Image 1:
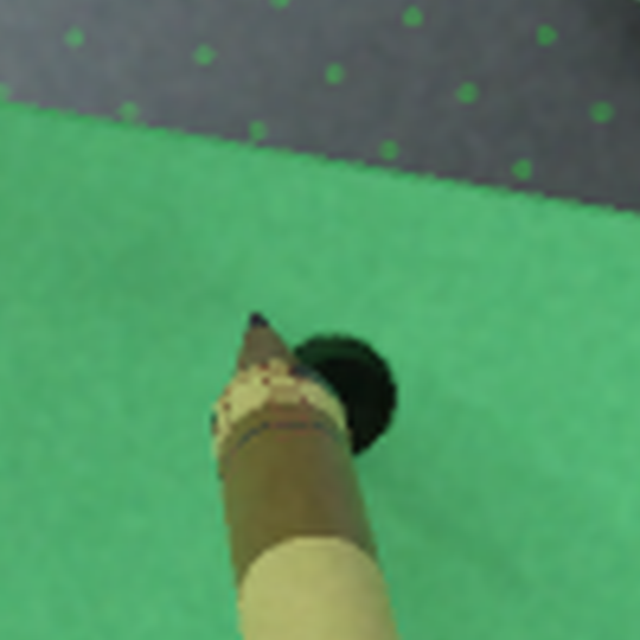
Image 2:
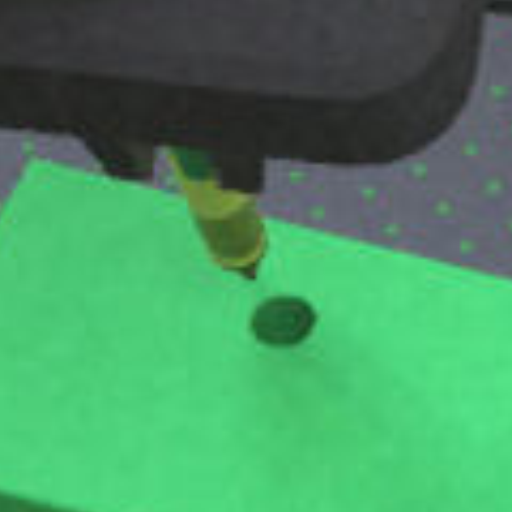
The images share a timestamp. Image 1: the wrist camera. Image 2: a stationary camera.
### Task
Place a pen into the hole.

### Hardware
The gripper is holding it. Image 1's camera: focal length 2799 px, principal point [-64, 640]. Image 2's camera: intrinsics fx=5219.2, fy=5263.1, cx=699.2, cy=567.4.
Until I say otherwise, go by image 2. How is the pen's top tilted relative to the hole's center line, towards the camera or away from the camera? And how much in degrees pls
Towards, 24°

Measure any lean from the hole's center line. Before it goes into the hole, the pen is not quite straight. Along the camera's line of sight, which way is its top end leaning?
Toward the camera

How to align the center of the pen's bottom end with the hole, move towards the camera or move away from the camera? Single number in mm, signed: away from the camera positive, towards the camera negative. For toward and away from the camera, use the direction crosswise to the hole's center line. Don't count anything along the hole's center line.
-6.7

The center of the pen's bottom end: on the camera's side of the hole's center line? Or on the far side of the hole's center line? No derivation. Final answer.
Far side

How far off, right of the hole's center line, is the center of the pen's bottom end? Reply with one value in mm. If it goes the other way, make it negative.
-2.6
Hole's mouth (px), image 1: [332, 397]
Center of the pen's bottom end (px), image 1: [256, 317]
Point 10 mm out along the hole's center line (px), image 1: [329, 393]
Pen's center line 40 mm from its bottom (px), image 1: [309, 585]
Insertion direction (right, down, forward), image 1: [0.16, -0.06, 0.99]
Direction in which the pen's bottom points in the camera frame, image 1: [0.03, -0.45, 0.89]
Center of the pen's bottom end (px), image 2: [252, 278]
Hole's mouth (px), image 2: [283, 320]
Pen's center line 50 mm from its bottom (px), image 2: [208, 169]
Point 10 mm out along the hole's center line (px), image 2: [272, 269]
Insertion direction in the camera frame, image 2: [0.07, 0.59, 0.81]
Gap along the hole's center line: 1.2 mm
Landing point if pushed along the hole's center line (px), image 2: [253, 284]
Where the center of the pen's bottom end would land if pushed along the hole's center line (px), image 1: [256, 318]
